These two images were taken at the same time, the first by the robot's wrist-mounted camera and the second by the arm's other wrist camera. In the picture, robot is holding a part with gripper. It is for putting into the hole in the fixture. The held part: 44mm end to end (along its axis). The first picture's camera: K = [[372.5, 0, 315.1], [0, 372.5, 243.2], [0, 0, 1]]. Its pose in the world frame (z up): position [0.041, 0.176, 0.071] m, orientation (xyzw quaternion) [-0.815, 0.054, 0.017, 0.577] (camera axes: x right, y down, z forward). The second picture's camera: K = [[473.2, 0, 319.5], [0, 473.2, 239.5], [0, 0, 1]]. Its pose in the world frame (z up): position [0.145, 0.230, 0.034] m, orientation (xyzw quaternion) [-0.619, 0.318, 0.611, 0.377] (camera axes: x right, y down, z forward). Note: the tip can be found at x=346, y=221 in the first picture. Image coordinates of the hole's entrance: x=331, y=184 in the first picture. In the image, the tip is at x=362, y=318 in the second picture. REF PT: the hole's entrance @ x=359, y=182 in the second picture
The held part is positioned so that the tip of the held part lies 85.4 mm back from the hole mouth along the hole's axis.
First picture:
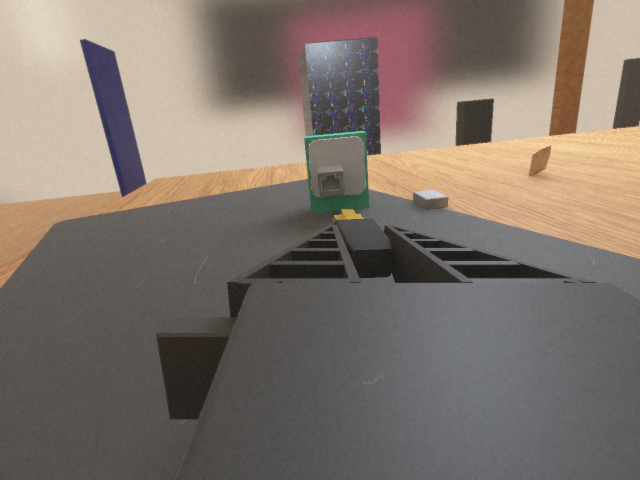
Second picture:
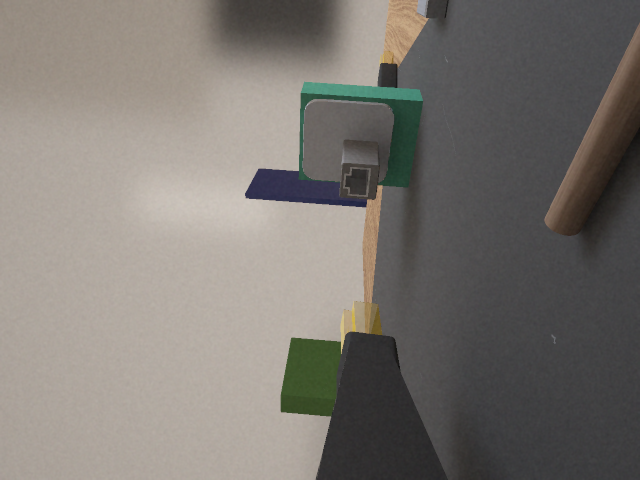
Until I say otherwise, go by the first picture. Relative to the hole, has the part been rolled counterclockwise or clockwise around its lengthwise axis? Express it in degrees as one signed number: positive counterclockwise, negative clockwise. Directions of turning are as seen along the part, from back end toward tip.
-5
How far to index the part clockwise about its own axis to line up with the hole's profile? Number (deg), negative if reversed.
-5
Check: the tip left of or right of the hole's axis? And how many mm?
right, 3.3 mm
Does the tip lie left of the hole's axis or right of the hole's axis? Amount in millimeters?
right, 3.3 mm
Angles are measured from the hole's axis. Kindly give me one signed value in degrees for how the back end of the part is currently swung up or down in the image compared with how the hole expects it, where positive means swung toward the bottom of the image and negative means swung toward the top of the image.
+2°
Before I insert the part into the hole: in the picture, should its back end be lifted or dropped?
Lifted
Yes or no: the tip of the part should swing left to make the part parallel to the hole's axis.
no
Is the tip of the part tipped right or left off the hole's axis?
left
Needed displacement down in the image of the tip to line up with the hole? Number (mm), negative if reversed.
-0.4
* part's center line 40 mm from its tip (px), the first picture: x=368, y=258
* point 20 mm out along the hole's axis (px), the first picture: x=332, y=190
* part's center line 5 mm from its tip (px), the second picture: x=362, y=330
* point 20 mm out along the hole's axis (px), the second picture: x=359, y=206
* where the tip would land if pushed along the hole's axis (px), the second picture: x=361, y=175
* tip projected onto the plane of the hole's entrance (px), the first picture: x=336, y=184
